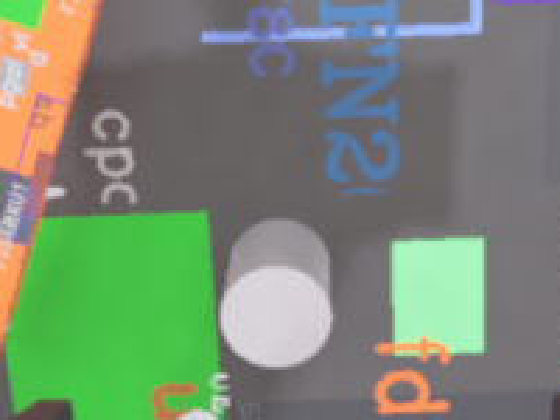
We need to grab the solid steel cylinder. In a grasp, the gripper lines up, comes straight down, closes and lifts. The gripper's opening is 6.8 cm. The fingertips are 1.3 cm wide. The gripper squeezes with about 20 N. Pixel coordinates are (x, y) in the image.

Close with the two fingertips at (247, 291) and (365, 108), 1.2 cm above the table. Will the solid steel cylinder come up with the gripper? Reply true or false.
false
